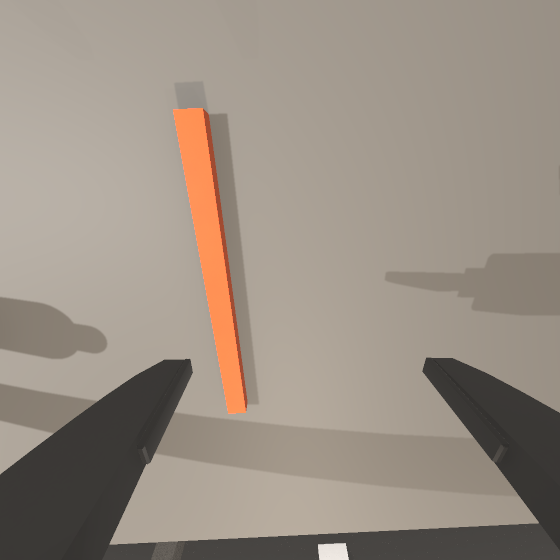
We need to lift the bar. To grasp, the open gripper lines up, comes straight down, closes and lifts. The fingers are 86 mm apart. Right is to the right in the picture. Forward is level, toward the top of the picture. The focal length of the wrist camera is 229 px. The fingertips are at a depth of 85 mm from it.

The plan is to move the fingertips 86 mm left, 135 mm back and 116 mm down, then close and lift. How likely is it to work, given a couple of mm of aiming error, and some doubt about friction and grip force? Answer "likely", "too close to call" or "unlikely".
likely

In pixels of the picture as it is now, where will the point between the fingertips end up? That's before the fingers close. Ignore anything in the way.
[208, 387]

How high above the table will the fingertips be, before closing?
9 mm

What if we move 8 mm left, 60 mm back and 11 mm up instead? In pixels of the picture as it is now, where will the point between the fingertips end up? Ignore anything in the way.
[285, 493]

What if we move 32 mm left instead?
[221, 364]

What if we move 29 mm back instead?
[304, 419]

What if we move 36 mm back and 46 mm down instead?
[296, 356]

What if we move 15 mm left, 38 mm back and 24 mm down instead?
[271, 389]

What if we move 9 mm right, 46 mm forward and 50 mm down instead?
[318, 221]

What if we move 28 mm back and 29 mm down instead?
[299, 367]

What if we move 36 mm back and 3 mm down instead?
[303, 424]
